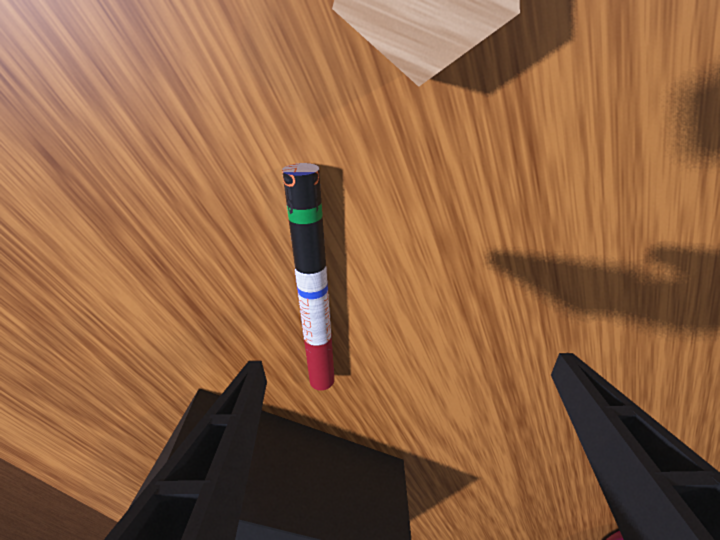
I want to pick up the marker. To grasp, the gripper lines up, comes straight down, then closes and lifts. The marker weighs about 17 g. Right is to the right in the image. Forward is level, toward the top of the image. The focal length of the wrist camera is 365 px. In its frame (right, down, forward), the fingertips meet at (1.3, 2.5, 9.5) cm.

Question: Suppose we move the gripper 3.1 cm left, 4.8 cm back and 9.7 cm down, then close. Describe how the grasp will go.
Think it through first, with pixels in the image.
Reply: Open fingertips: (259, 291) and (395, 287)
Their height above the table: 0.4 cm
Way in: clear.
The fingers overlap it by 1.3 cm from their tips.
Width at the pads: 1.5 cm
Once gripped, the pads press on it head-on.
Weight: about 17 g
Center of mass: (313, 296), 0.1 cm horizontally from the middle of where it's gripped
The pads can hold that.
Answer: It's held firmly, and lifts cleanly.
